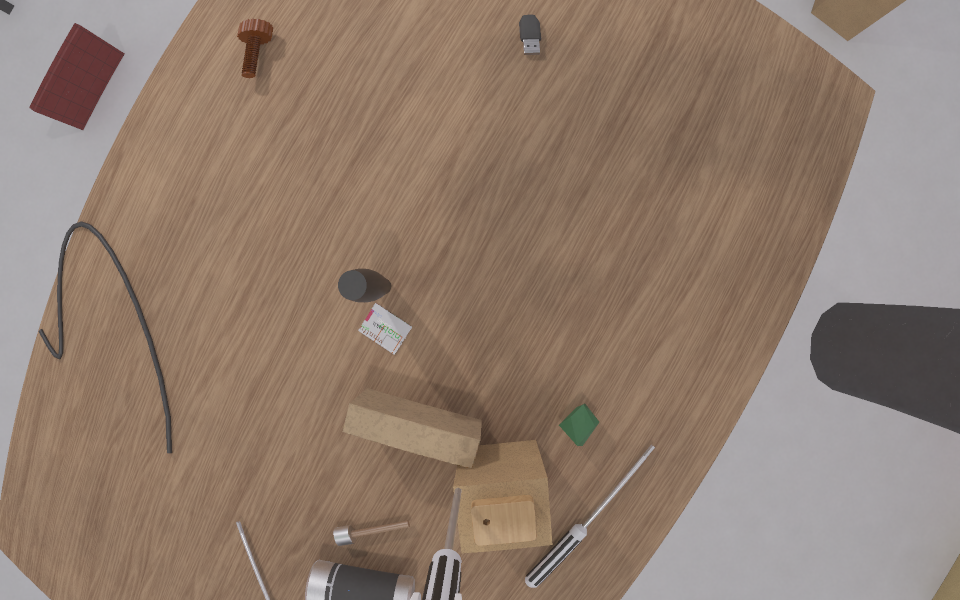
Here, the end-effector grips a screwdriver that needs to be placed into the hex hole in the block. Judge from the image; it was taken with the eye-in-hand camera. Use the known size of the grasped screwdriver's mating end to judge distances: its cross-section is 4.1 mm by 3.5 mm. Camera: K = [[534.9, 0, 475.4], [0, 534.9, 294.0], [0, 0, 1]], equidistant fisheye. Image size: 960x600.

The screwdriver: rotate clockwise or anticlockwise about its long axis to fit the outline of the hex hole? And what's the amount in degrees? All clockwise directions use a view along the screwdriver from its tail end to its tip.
Unclear from this view: somewhere between 2 degrees clockwise and 36 degrees anticlockwise. A closer look or another angle would help.

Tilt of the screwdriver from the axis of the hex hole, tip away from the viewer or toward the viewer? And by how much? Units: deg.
0 degrees

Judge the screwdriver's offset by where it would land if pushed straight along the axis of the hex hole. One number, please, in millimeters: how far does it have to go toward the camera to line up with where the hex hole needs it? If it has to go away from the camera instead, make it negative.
-19.4 mm
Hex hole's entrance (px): (486, 522)
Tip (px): (458, 490)
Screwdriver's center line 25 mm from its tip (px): (455, 507)
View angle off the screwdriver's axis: 22 degrees
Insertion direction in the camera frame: [0.03, -0.01, 1.00]
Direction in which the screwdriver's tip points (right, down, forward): [0.03, -0.01, 1.00]
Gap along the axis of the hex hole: 1.7 mm
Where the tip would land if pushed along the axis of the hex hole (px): (458, 489)
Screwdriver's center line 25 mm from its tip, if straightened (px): (455, 507)
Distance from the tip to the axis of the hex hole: 26.2 mm
